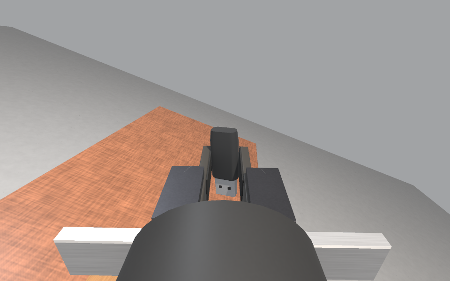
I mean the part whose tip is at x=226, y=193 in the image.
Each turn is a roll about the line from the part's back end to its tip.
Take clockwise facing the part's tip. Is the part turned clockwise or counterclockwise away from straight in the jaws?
Counterclockwise
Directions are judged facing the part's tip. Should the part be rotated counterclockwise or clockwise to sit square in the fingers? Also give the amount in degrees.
Clockwise, 20°
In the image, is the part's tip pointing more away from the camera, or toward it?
Away
